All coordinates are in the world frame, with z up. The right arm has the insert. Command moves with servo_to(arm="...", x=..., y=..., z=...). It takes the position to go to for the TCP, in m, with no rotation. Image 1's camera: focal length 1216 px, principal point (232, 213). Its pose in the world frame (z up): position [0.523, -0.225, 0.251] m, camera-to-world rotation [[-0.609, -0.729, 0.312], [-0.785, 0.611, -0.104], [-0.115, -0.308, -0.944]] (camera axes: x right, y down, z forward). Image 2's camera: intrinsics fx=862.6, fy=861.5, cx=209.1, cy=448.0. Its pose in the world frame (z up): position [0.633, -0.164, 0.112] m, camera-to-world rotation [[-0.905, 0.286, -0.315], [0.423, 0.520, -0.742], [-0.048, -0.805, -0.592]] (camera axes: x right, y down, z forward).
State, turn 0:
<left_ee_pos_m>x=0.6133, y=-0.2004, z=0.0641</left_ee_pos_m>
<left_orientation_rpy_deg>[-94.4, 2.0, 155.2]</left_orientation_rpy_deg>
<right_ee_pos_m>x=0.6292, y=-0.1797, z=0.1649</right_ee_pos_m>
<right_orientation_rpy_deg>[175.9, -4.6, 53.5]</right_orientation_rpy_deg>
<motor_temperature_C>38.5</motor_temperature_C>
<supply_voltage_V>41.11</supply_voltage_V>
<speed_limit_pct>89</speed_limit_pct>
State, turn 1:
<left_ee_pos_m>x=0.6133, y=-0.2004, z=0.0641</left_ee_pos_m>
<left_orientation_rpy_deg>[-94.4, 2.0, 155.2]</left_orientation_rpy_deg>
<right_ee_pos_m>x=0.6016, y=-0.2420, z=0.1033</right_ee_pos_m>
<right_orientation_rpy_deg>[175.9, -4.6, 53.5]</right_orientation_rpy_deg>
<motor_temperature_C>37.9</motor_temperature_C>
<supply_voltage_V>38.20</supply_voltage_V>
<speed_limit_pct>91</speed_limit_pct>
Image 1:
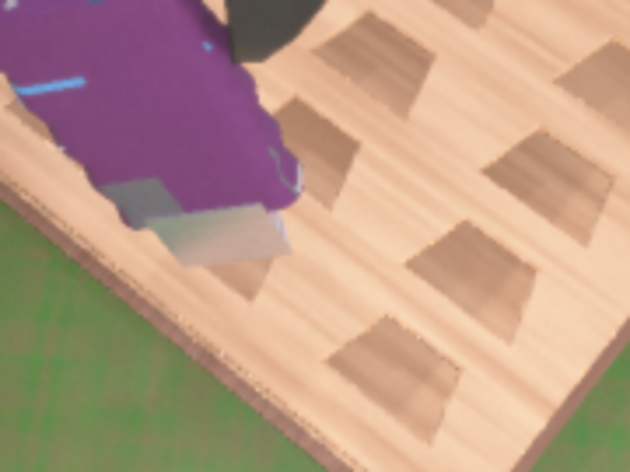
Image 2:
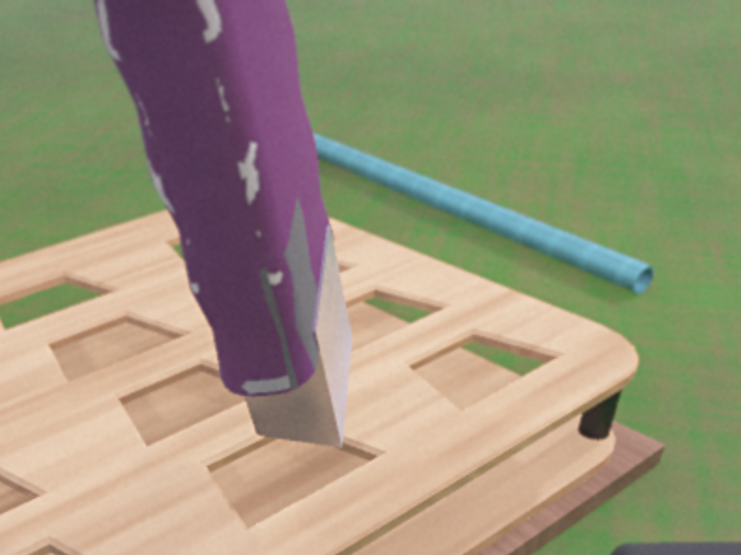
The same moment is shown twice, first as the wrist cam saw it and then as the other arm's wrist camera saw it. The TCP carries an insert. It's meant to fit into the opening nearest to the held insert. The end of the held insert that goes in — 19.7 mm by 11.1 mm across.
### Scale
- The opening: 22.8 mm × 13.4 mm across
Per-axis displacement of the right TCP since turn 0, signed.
x=-0.0276, y=-0.0623, z=-0.0616

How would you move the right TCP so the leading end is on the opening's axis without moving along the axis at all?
servo_to(arm="right", x=0.6056, y=-0.2409, z=0.1033)
